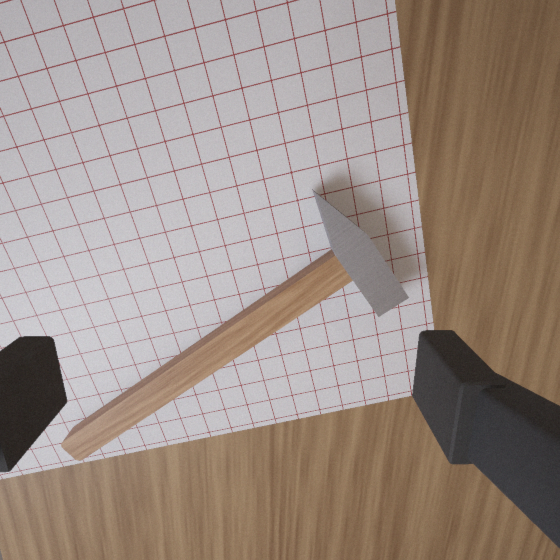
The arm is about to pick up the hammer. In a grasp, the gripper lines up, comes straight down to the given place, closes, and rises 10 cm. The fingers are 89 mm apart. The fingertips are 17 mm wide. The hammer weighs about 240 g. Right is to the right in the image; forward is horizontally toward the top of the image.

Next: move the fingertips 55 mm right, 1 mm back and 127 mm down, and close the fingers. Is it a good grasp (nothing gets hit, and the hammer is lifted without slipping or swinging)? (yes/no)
yes

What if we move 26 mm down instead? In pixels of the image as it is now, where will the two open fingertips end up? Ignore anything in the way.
[105, 325] and [386, 321]

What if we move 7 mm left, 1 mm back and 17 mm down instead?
[68, 342] and [369, 338]
